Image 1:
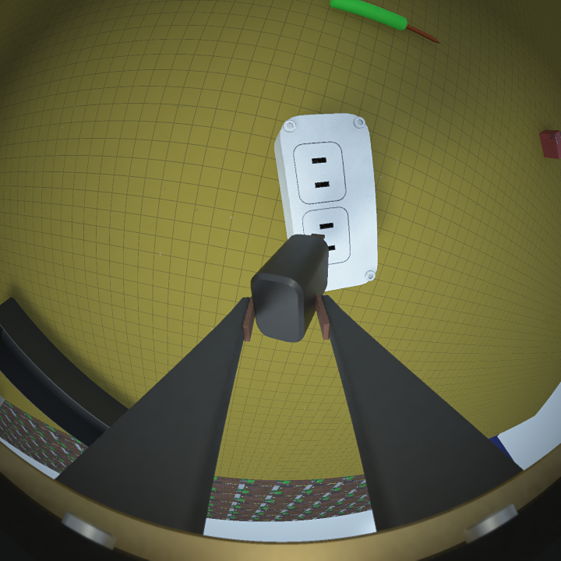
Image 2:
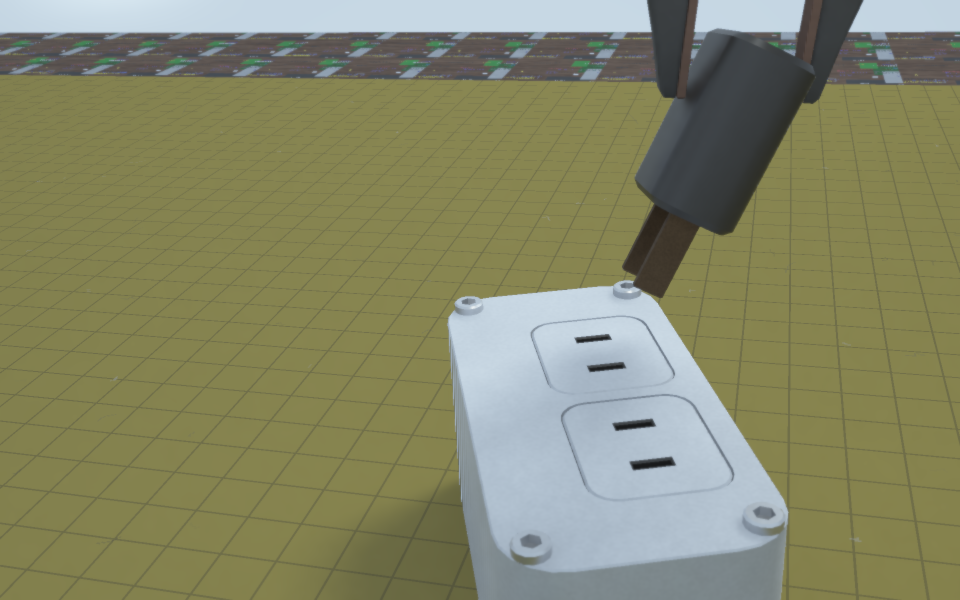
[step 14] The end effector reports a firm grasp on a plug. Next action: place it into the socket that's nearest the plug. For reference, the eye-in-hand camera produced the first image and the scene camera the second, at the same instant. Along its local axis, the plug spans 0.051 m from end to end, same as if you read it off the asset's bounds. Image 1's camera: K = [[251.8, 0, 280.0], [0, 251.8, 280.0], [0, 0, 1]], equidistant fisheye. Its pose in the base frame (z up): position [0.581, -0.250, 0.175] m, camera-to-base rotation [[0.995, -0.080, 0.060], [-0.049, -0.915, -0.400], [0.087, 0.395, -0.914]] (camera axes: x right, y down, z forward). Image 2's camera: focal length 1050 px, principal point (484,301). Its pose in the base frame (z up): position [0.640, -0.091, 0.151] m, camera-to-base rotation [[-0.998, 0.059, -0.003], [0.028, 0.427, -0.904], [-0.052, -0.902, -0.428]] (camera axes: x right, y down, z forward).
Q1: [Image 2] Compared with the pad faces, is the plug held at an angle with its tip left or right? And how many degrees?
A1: left, 22°
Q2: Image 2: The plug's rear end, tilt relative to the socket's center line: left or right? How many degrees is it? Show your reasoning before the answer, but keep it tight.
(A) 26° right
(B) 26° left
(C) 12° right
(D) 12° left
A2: Tip at (640,283)
50 mm back along its center line: (759,53)
If it were straight, that would be at (643,33)
The difference has a component of 121.3 px right
At about 5.46 px/mm, that's 121.3 / 5.46 = 22.2 mm
Its rear end leans asin(22.2 / 50) = 26° that way, so its tip points left
Answer: A
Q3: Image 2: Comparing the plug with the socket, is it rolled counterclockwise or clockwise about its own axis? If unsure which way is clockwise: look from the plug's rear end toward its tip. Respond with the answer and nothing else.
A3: clockwise
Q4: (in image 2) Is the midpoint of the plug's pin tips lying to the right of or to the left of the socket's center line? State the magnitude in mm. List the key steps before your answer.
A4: Tip at (640,283), socket at (599,352)
Gap along the axis ≈ 14.8 mm
Pushed straight in, it lands at (639,347)
Its miss has a component of 40.3 px right
Scale that way ≈ 4.85 px/mm
Offset = 40.3 / 4.85 = 8.3 mm
Answer: right, 8.3 mm
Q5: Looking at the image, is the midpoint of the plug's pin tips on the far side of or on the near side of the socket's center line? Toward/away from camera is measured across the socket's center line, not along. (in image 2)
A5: far side
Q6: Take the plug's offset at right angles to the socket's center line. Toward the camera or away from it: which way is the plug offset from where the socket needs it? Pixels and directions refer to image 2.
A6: Away
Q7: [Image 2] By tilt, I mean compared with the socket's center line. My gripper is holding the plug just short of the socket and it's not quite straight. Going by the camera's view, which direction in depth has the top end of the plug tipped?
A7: Away from the camera
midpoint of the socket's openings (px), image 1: (327,237)
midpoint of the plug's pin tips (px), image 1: (318,247)
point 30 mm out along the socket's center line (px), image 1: (345,254)
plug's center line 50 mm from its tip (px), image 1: (277,310)
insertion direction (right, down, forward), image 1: [-0.09, -0.40, 0.91]
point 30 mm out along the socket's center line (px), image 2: (598,217)
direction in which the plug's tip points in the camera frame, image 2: [-0.42, 0.88, 0.24]
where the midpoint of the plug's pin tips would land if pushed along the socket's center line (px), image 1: (312,239)
